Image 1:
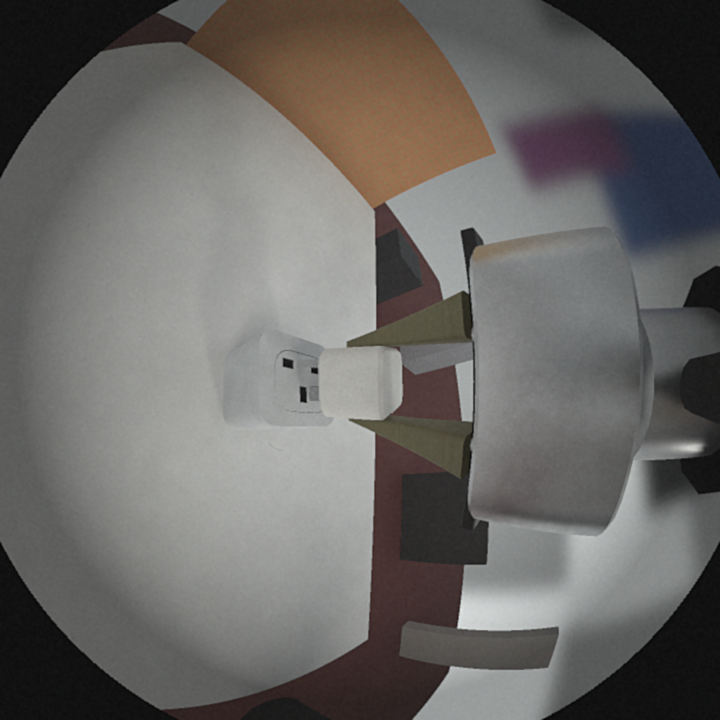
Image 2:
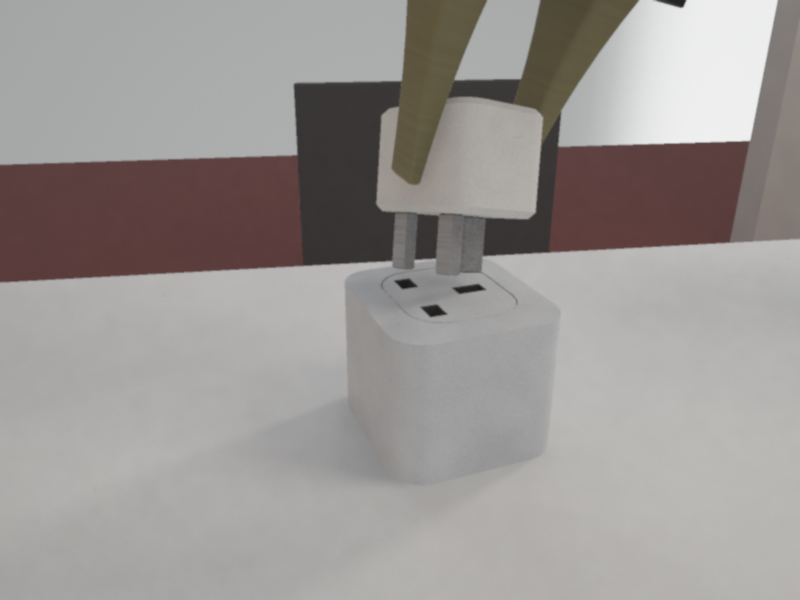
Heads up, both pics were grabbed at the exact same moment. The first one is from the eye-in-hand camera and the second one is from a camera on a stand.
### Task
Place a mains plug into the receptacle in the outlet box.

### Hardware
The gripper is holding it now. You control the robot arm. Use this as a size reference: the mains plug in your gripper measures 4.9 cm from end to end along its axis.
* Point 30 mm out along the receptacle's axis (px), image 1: (341, 370)
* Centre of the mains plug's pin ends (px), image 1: (310, 380)
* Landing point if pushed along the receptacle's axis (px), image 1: (302, 382)
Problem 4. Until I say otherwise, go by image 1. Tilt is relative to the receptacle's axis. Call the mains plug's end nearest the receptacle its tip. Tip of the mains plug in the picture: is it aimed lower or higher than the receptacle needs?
higher
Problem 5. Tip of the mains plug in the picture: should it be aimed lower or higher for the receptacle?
lower
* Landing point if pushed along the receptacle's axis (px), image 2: (448, 292)
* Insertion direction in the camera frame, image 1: [-0.81, 0.25, 0.54]
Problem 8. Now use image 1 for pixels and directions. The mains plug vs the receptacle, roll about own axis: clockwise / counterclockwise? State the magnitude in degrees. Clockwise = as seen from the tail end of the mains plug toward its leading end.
13 degrees counterclockwise
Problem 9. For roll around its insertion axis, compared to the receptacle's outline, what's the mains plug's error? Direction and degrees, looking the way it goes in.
Counterclockwise 13°
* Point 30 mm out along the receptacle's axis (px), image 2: (450, 198)
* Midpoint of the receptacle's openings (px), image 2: (447, 292)
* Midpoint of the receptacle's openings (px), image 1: (302, 382)
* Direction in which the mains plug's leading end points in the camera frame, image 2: [-0.06, 0.99, 0.10]
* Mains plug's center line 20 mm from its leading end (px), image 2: (453, 206)
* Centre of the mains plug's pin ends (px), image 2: (448, 272)
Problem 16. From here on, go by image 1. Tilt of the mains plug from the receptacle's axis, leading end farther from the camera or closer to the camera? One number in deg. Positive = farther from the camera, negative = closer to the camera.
-12
